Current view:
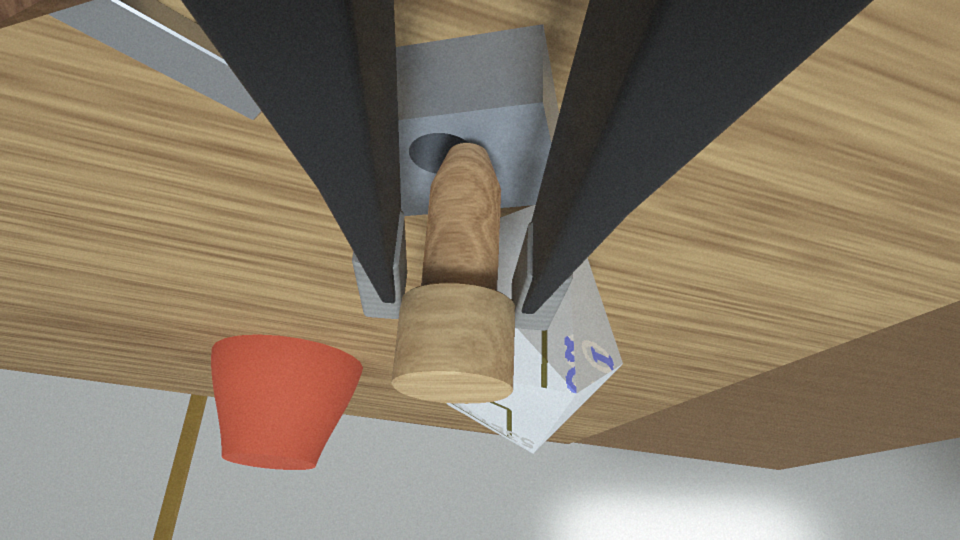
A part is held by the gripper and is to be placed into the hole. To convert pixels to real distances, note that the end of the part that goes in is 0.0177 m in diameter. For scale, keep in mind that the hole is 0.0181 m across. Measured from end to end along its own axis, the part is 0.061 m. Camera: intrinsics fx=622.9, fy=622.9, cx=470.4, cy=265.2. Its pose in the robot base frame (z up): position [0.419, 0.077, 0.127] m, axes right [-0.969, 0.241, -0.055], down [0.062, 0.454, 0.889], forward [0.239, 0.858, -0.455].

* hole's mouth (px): (442, 154)
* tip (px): (468, 155)
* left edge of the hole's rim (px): (408, 151)
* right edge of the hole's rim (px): (476, 157)
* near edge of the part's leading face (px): (469, 143)
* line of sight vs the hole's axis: 53°
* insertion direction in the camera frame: [0.05, -0.89, 0.46]
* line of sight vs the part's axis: 55°
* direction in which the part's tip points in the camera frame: [0.05, -0.90, 0.42]
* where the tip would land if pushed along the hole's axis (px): (468, 144)
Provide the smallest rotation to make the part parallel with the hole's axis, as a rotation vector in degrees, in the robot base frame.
[2, 0, 0]
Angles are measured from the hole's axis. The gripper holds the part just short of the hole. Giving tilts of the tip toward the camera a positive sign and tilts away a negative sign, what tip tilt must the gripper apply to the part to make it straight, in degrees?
-2°
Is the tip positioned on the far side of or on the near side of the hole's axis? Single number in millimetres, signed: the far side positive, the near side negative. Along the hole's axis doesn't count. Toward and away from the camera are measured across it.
-5
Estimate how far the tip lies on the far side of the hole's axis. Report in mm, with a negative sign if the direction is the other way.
-5
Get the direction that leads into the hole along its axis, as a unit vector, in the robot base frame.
[0.00, 0.00, -1.00]
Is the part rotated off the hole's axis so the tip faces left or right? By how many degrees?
0°
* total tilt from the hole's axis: 2°
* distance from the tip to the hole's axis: 9 mm
